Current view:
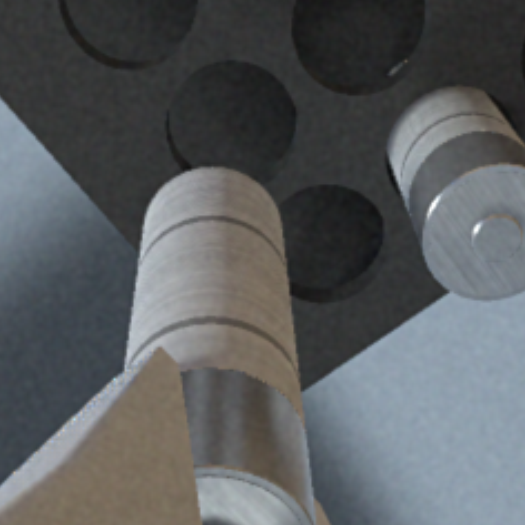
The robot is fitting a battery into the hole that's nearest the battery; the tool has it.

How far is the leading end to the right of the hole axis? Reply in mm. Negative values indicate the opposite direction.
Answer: -1.5

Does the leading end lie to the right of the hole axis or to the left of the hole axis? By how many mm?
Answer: Left, 1.5 mm

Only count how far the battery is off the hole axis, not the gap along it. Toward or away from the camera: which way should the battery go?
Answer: Toward the camera

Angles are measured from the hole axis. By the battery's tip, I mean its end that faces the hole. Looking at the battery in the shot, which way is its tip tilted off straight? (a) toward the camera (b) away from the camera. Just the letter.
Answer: a

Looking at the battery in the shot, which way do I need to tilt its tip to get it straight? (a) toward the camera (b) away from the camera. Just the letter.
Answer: b

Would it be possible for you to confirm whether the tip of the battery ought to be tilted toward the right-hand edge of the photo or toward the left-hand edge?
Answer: It ought to be tilted toward the right-hand edge.
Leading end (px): x=212, y=232
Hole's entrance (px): x=231, y=128
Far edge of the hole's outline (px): x=226, y=192
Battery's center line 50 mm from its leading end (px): x=210, y=451
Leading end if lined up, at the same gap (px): x=227, y=191
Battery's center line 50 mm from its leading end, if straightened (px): x=194, y=420
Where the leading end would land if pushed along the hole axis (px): x=219, y=164
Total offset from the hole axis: 5.9 mm
